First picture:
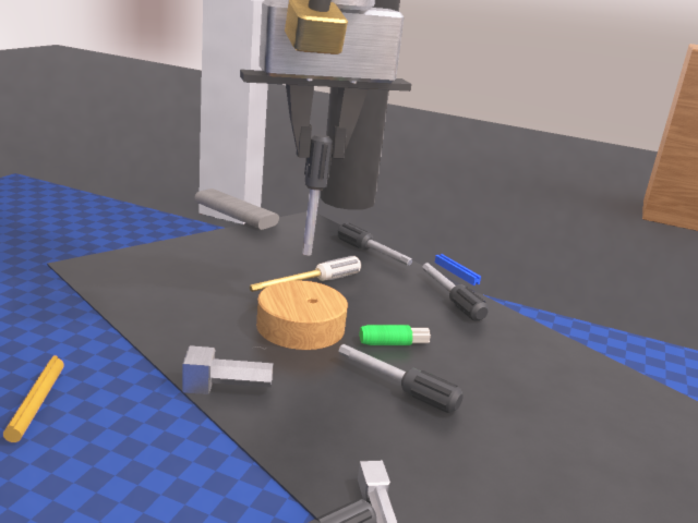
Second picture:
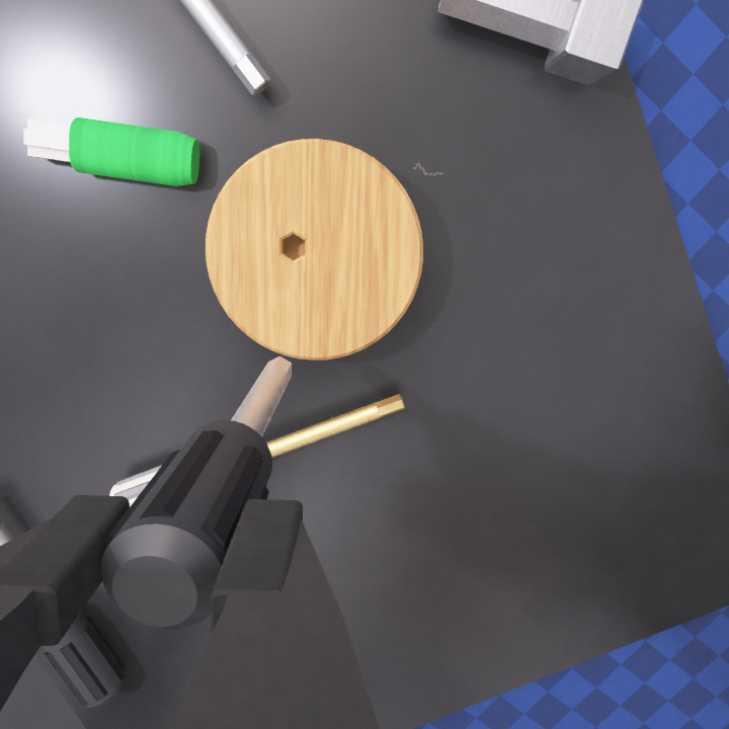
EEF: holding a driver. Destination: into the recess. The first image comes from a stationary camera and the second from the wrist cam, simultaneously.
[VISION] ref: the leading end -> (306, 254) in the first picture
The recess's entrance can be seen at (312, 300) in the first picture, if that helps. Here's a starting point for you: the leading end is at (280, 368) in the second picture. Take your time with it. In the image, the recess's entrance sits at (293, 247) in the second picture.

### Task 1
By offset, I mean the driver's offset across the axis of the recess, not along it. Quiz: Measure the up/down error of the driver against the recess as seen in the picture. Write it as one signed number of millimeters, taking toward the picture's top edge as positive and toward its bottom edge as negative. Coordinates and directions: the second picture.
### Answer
-34 mm
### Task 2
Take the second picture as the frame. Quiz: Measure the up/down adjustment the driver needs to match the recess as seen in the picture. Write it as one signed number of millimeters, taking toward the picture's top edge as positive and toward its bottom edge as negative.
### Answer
+34 mm
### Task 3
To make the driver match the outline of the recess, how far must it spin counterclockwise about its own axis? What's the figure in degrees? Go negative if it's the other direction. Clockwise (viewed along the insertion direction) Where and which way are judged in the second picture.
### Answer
-1
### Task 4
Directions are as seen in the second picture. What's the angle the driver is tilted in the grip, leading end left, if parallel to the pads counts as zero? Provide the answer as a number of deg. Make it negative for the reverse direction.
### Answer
-3
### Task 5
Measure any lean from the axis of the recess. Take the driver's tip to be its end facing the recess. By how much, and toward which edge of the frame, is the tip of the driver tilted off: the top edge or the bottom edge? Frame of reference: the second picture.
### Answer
4° toward the top edge
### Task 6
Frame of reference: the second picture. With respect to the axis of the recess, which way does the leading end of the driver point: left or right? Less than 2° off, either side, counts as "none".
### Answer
right
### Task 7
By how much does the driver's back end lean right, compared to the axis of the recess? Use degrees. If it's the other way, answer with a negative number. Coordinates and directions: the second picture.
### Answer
-3
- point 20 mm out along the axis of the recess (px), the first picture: (314, 277)
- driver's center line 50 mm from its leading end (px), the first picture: (314, 195)
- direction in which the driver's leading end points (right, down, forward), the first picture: [-0.13, 0.94, 0.32]
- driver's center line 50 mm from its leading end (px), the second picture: (239, 441)
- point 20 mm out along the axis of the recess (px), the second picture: (286, 250)
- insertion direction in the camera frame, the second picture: [-0.02, -0.24, 0.97]
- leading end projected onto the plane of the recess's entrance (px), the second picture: (289, 350)
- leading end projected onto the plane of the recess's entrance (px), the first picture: (304, 281)
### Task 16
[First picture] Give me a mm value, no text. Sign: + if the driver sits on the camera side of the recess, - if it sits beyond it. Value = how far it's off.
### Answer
-34
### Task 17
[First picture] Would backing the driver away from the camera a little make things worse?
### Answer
Yes
